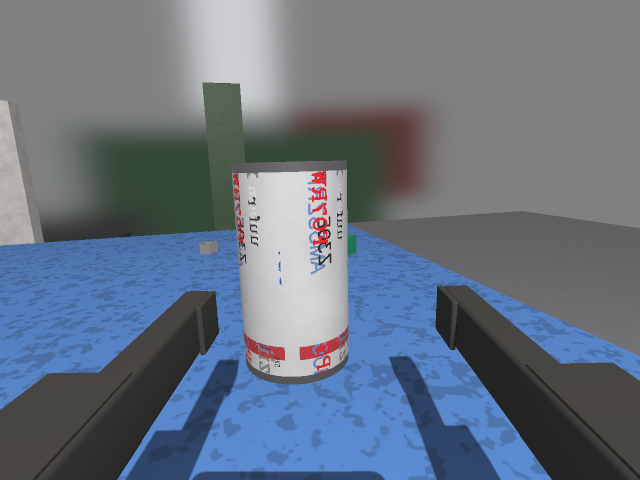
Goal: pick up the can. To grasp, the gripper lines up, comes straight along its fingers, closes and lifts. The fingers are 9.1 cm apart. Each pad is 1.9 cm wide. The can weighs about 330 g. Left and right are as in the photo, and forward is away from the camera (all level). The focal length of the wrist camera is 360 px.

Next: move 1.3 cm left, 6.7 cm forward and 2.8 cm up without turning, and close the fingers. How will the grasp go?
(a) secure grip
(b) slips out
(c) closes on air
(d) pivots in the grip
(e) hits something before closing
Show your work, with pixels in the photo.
Open fingertips: (223, 222) and (379, 218)
Their height above the table: 8.9 cm
Way in: clear.
The fingers overlap it by 2.7 cm from their tips.
Width at the pads: 6.3 cm
Once gripped, the pads press on it about 10° from head-on.
Weight: about 330 g
Center of mass: (293, 263)
The pads can hold that.
Answer: a

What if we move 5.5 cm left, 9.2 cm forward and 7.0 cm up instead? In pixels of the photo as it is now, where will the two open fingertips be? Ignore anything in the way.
(161, 151) and (306, 147)

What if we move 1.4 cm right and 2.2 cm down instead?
(254, 358) and (467, 354)

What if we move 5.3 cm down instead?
(227, 422) and (431, 419)

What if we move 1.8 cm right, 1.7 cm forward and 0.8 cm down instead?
(268, 313) and (463, 309)
